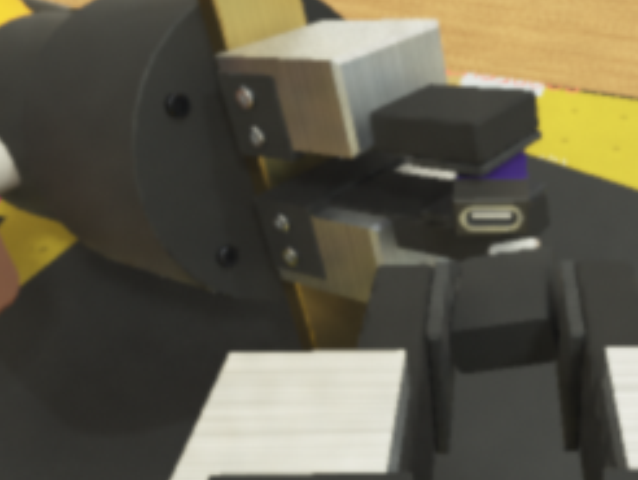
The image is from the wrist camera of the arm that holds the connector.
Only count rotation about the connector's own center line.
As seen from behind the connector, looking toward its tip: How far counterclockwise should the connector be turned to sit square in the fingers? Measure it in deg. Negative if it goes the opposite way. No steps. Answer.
-12

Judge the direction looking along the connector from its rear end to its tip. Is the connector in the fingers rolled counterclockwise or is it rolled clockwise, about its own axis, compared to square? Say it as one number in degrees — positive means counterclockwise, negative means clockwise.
12

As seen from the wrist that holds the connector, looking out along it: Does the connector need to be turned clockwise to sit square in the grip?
Yes

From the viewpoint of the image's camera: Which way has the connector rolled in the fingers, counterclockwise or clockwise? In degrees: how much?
Counterclockwise, 12 degrees
